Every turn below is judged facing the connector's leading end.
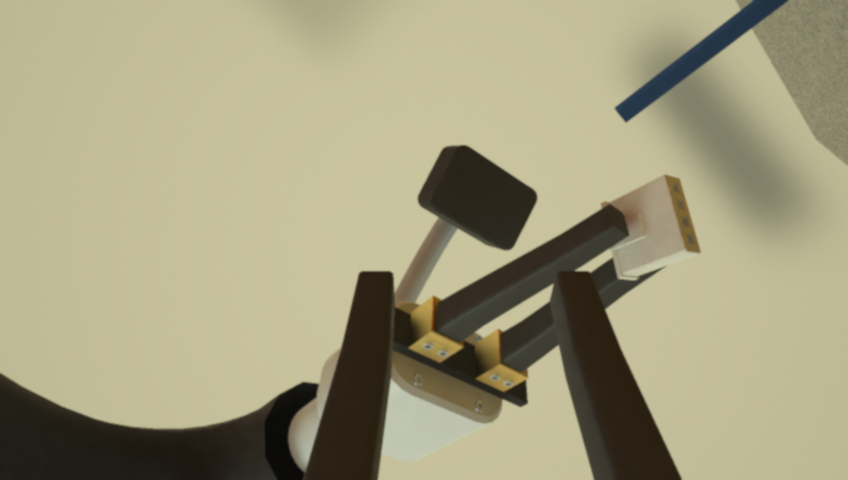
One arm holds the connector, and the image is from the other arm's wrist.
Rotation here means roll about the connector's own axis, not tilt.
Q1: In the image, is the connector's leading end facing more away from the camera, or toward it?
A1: toward
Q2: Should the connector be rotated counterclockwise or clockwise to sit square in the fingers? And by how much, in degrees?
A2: 22° clockwise
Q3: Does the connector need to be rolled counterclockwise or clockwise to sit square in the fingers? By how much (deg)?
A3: 22° clockwise
